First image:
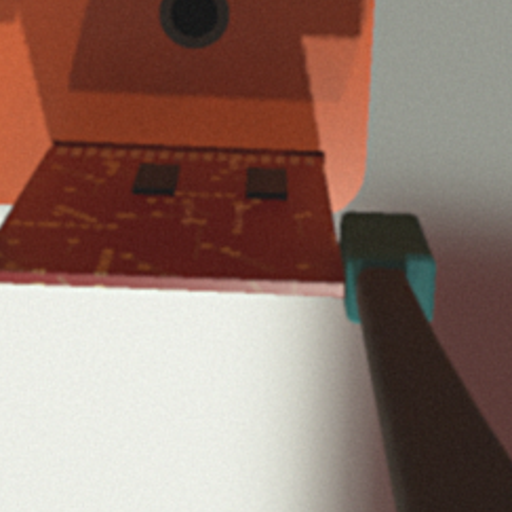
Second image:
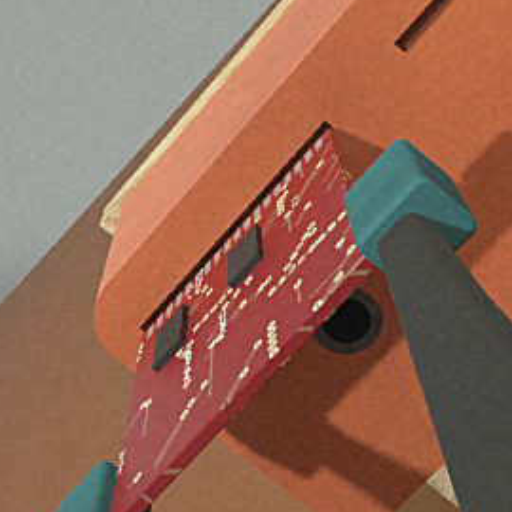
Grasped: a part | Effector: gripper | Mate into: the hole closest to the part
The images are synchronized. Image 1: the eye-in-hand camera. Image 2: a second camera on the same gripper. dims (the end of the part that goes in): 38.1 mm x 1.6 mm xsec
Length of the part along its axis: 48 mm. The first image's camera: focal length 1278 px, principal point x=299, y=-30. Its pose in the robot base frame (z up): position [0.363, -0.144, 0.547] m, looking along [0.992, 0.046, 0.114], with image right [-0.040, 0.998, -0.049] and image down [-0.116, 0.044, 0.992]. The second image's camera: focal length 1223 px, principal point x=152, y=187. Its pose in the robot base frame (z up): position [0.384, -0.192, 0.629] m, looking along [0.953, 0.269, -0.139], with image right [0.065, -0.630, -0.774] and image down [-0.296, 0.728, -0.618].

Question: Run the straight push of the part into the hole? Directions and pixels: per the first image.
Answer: Yes. It's lined up and straight, so push it straight in.
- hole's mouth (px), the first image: x=188, y=153
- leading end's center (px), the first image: x=186, y=157
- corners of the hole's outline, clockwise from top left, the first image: x=51, y=139, x=325, y=150, x=324, y=166, x=51, y=155
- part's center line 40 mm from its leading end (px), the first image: x=165, y=256
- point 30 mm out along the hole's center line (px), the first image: x=174, y=218
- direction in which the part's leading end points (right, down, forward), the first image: [-0.03, -0.12, 0.99]
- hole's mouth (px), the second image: x=235, y=232
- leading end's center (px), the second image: x=237, y=238
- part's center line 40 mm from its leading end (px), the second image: x=237, y=366
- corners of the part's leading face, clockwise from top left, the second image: x=328, y=128, x=337, y=136, x=151, y=341, x=142, y=334
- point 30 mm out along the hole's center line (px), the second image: x=237, y=319
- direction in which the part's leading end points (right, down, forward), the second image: [0.06, -0.28, 0.96]
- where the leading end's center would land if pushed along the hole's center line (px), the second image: x=236, y=231
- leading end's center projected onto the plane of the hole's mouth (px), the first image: x=187, y=152
